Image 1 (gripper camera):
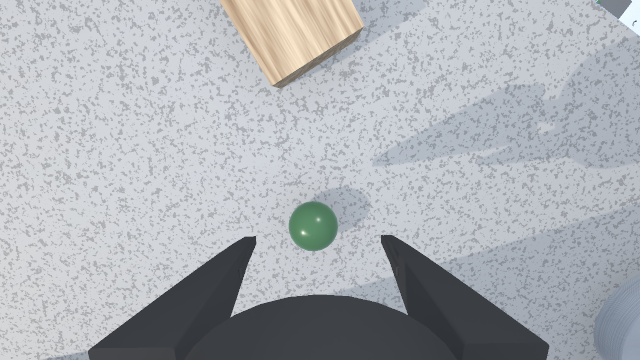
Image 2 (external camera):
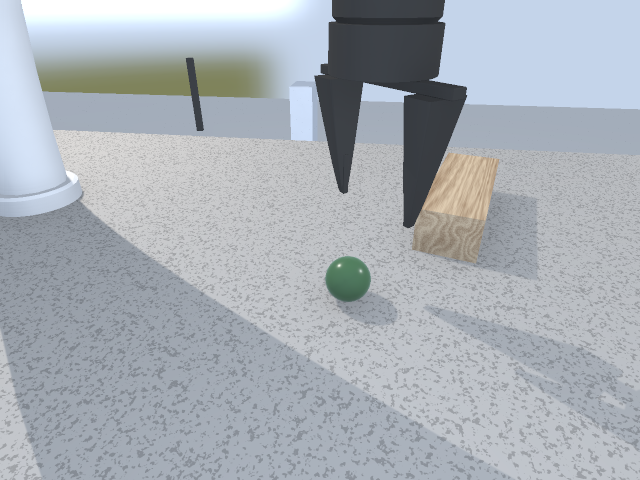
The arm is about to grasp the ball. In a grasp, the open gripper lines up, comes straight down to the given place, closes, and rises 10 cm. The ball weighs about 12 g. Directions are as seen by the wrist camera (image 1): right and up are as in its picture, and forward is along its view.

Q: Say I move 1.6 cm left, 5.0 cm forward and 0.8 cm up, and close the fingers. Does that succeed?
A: No
